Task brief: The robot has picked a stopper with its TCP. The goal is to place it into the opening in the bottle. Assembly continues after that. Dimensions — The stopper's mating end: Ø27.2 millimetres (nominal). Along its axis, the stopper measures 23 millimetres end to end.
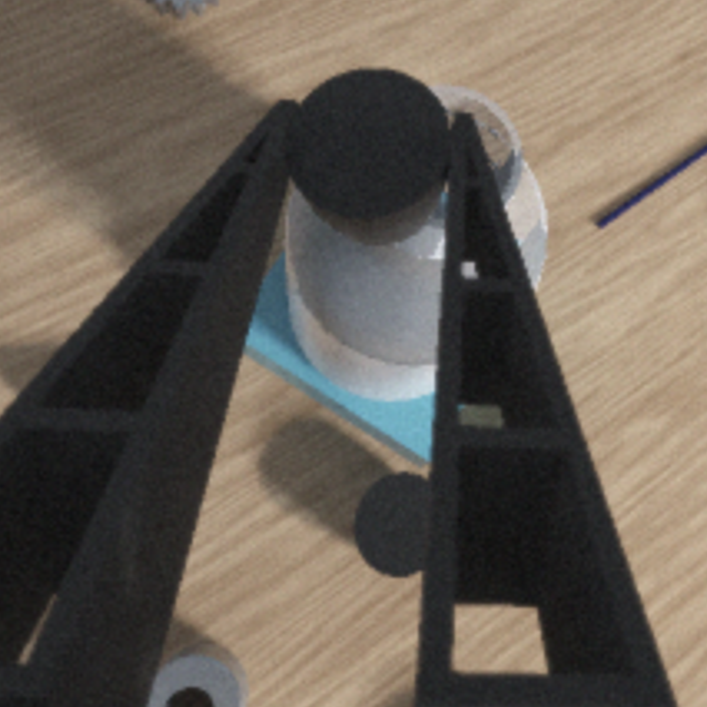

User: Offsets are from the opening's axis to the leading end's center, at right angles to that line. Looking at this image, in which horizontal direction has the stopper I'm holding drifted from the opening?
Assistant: To the left.

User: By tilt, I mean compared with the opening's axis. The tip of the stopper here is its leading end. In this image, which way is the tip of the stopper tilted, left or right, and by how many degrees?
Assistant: Right, 11 degrees

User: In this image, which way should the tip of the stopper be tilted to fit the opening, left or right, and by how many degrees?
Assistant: Left, 11 degrees

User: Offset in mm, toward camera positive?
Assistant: 12.6 mm
